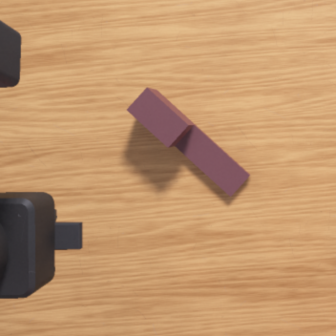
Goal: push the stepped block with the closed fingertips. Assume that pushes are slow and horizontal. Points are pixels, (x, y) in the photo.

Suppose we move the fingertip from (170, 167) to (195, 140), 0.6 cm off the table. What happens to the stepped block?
It slides, and turns counterclockwise by about 25° (seen from above).
